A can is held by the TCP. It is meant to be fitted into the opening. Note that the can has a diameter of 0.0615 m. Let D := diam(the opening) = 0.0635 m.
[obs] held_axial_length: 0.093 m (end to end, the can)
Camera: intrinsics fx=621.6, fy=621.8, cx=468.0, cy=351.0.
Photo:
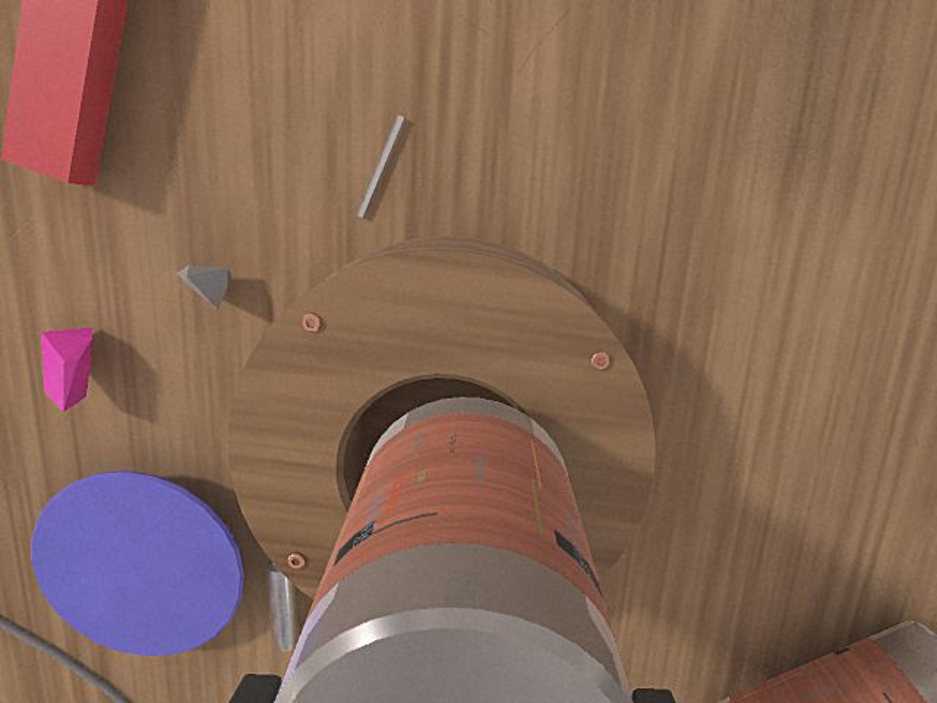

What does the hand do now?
Move the can 7.8 mm to the left. Then guide it straight in.
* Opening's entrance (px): [442, 475]
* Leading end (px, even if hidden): [466, 490]
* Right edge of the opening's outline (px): [542, 483]
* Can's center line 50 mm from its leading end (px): [461, 600]
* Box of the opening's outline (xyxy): [342, 380, 542, 562]
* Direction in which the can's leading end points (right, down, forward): [0.02, -0.28, 0.96]

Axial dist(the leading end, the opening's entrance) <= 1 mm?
No
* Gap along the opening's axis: 9.0 mm
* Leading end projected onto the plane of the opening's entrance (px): [466, 476]
